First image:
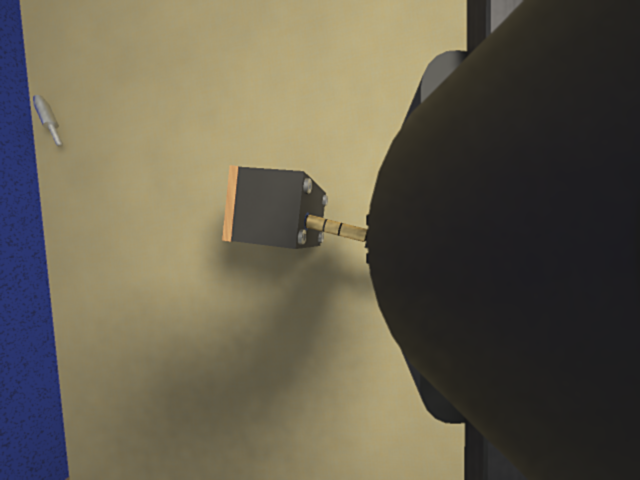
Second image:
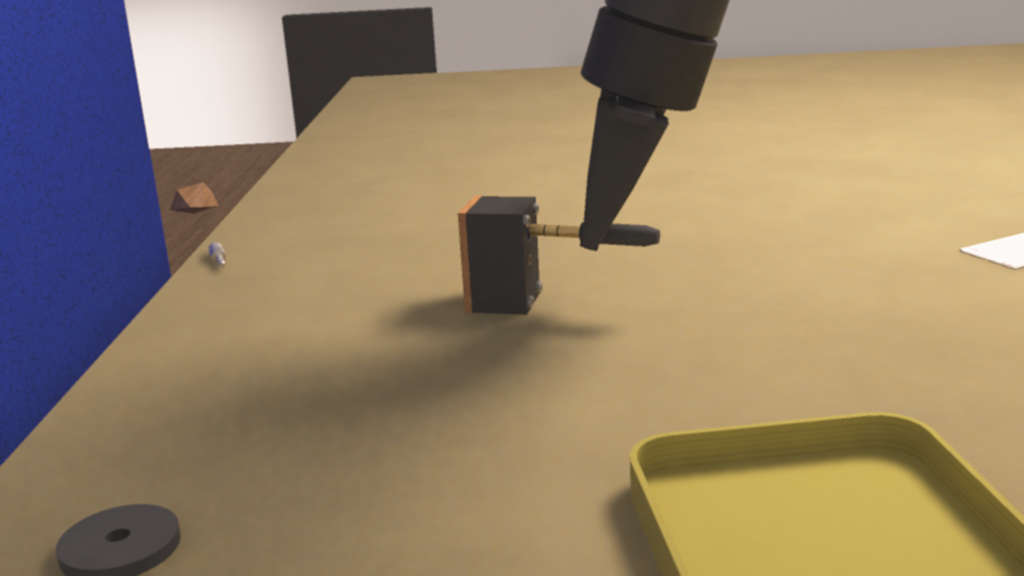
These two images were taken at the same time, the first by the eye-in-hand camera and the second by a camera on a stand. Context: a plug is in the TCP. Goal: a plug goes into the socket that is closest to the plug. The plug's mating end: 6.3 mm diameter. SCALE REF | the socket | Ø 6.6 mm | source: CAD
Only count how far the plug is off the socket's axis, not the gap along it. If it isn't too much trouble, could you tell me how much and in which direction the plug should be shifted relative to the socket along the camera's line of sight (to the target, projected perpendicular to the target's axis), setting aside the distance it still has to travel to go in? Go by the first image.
2 mm away from the camera
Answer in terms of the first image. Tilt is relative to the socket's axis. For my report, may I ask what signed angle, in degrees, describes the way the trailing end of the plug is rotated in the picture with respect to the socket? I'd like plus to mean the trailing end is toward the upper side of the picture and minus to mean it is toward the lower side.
-8°
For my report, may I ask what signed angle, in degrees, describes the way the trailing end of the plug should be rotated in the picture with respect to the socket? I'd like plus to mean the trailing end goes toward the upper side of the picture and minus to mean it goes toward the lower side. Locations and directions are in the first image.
+8°
